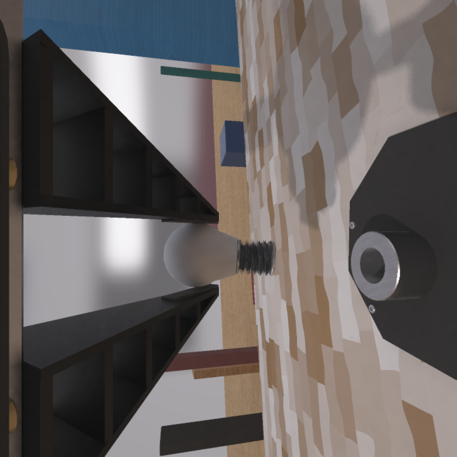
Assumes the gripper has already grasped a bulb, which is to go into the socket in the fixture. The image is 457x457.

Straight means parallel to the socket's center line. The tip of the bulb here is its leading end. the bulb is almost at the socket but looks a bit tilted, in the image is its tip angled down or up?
its tip is angled down.
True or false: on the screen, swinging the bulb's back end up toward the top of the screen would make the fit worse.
True
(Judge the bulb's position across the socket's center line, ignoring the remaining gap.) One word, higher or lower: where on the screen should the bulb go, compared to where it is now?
lower
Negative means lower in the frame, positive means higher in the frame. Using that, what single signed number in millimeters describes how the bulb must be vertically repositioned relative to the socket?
-3.9 mm
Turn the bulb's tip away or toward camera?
away
